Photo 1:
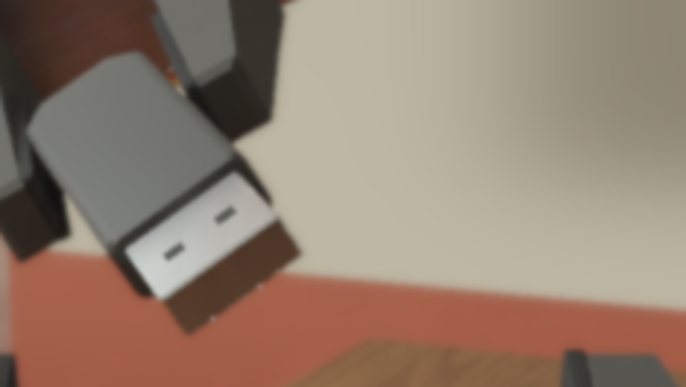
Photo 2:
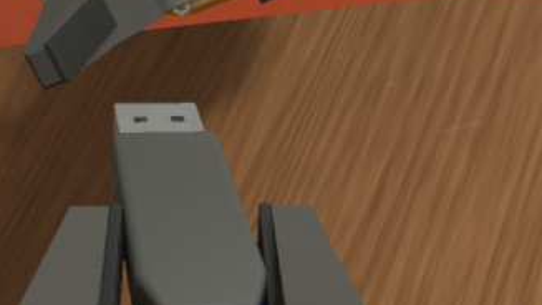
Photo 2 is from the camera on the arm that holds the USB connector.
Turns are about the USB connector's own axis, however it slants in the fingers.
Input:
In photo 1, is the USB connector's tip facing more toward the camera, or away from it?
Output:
toward
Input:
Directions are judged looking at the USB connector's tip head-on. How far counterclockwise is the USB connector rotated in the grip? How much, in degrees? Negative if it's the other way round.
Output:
+3
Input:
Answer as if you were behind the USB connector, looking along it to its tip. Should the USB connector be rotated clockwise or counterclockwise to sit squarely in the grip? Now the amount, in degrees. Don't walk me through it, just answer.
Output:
3 degrees counterclockwise
